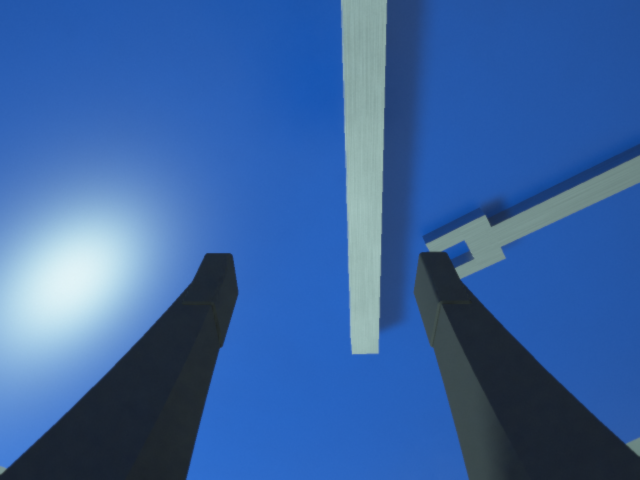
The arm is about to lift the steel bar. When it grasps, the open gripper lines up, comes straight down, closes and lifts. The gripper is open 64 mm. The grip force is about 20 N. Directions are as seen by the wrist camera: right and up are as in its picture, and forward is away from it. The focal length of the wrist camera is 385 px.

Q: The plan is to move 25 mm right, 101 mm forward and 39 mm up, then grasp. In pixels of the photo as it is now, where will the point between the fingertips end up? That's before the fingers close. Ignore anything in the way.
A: (364, 195)

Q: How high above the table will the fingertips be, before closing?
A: 6 mm

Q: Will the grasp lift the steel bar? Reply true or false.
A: true

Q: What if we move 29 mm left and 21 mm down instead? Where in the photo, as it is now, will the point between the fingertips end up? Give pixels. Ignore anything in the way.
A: (243, 332)

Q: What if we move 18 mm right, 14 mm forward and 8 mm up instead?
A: (372, 250)

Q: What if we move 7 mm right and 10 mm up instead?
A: (344, 245)

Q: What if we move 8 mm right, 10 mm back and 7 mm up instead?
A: (350, 254)

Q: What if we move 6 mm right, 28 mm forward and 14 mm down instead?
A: (339, 300)

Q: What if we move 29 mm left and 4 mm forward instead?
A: (245, 272)

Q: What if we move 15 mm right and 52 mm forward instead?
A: (353, 264)

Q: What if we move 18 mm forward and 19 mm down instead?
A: (325, 316)
